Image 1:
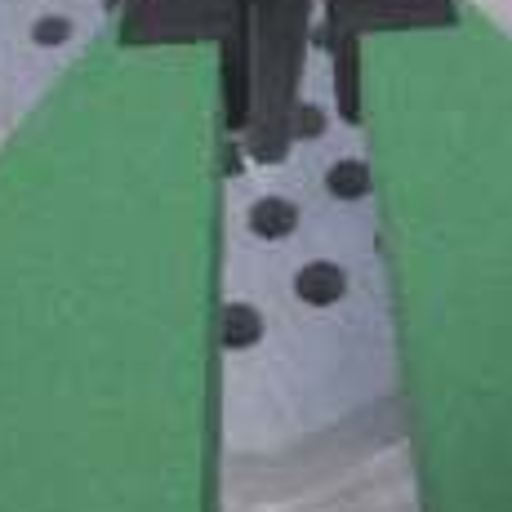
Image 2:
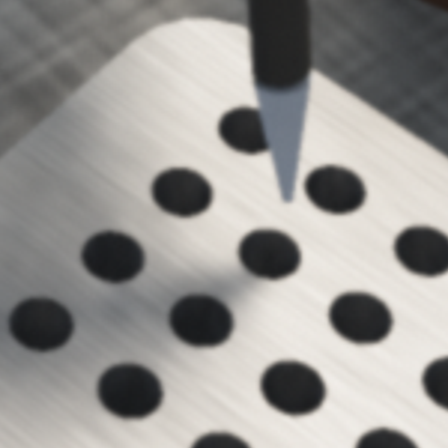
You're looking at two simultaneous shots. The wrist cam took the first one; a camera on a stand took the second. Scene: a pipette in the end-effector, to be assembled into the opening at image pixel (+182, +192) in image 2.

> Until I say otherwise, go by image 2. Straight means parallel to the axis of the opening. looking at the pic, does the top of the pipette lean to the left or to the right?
left

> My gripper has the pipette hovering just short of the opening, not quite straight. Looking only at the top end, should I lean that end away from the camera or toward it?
Toward the camera.

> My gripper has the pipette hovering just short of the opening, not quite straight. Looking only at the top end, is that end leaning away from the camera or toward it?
Away from the camera.

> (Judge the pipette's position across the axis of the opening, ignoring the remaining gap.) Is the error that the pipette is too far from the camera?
No

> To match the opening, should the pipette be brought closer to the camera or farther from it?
Farther

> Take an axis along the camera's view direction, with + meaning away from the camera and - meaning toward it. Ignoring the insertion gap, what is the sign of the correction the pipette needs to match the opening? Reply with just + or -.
+

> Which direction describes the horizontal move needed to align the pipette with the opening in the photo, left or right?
Left

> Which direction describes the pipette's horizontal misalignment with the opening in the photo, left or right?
Right
